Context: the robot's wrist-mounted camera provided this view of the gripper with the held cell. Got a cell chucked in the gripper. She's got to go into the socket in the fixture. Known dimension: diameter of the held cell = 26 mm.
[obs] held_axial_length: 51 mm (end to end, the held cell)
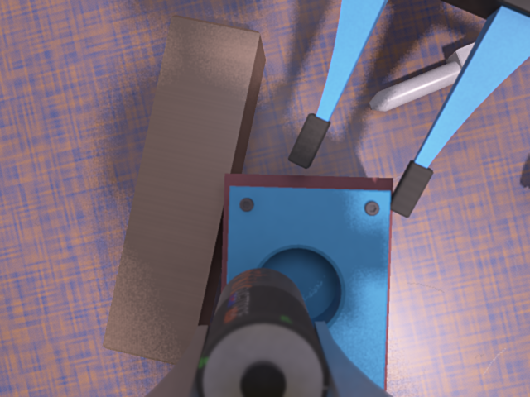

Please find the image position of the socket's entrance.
[297, 292]

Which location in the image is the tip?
[261, 310]

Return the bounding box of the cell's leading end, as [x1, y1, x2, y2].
[217, 267, 304, 352]

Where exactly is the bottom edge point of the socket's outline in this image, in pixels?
[297, 335]

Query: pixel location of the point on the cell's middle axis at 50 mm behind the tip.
[263, 382]

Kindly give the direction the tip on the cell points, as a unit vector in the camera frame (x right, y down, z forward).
[-0.02, -0.06, 1.00]

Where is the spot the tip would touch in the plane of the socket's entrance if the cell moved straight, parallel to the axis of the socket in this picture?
[261, 308]

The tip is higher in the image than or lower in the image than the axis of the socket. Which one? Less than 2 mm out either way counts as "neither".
Lower

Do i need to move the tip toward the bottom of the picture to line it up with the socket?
No

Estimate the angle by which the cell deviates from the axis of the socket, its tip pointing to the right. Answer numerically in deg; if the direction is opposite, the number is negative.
-5

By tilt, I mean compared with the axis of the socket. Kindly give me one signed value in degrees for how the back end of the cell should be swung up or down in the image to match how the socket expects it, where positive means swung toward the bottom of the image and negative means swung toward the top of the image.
-3°

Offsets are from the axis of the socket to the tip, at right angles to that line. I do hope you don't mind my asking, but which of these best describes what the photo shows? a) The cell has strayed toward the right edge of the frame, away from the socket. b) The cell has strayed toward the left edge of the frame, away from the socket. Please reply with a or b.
b

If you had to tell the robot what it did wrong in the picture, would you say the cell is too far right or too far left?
I'd say it's too far left.
